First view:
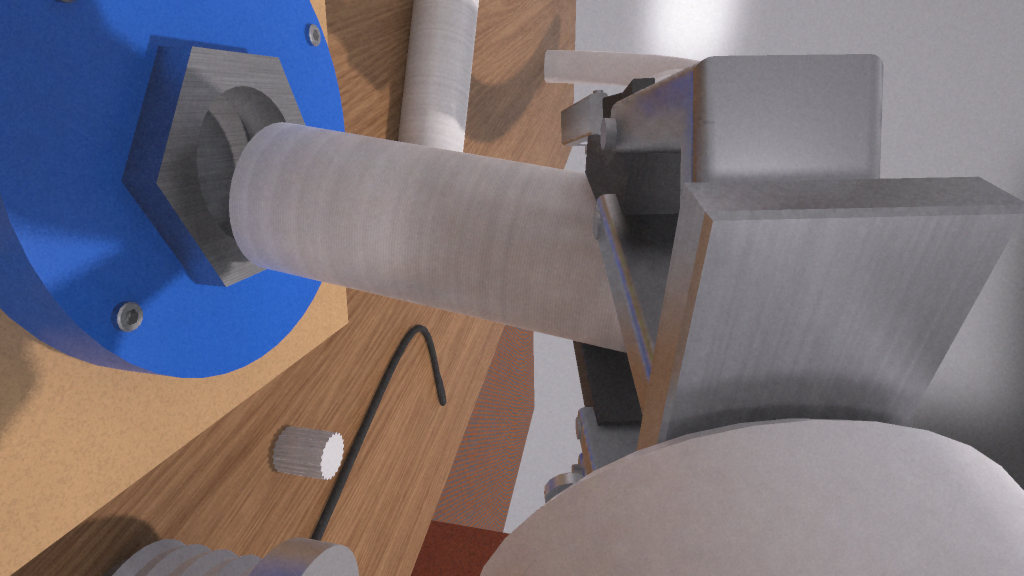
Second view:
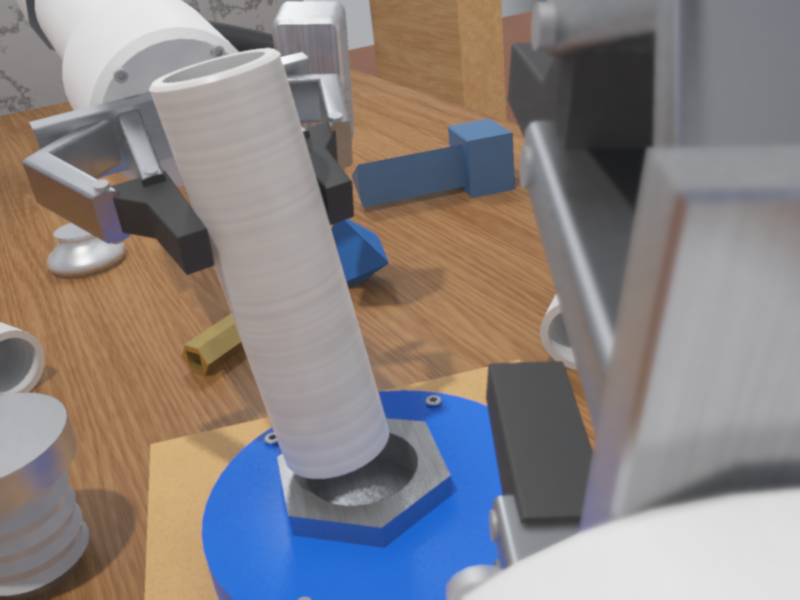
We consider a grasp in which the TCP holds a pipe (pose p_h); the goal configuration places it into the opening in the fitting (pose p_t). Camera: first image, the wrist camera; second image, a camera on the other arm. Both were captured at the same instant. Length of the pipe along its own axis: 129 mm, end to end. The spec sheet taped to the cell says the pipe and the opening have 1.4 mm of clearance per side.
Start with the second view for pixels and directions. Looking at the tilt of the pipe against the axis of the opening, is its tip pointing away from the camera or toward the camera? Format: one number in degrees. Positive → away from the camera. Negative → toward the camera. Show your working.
If it were straight, the pipe would be seen about 53° from end-on
It's seen about 56° from end-on
Its rear end leans 56 - 53 = 3° away from the camera, so its tip points toward the camera
Answer: -3
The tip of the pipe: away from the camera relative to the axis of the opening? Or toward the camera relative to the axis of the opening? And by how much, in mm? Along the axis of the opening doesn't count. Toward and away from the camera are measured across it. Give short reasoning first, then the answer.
The second view: tip at [336, 442], opening at [361, 465]
The first view: tip at [281, 197], opening at [253, 167]
Let g be the gap along the axis, d the offset away from the second view's camera, and s the offset to the right in the second view
s ≈ -7.0 mm
In the second view it looks 9.0 mm out along the axis: 0.78 g + 0.63 d + 0.01 s = 9.0
In the first view it looks 6.3 mm out along the axis: 0.81 g - 0.58 d - 0.03 s = 6.3
Solving: g = 9.4 mm, d = 2.7 mm
Answer: away, 2.7 mm
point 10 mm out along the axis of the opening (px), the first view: [288, 169]
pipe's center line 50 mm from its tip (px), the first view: [466, 234]
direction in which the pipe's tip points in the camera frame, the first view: [-0.95, -0.21, 0.21]
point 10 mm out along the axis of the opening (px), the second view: [357, 442]
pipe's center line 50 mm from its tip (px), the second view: [295, 316]
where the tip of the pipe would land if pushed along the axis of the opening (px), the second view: [340, 464]
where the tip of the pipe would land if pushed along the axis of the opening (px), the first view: [248, 195]
